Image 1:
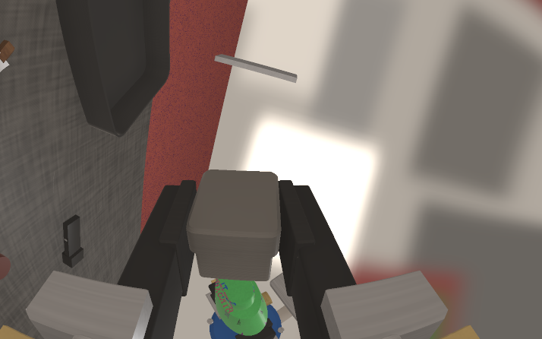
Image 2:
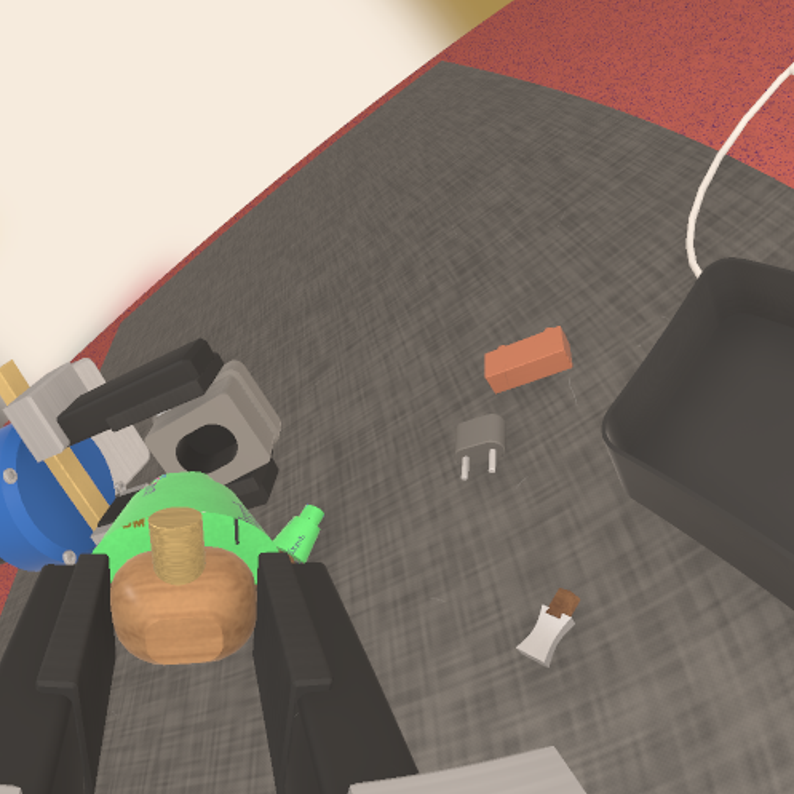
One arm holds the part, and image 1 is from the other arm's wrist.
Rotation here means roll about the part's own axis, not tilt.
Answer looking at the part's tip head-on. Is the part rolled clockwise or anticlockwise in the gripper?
clockwise
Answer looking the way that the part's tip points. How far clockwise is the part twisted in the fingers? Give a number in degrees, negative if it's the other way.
-4.2
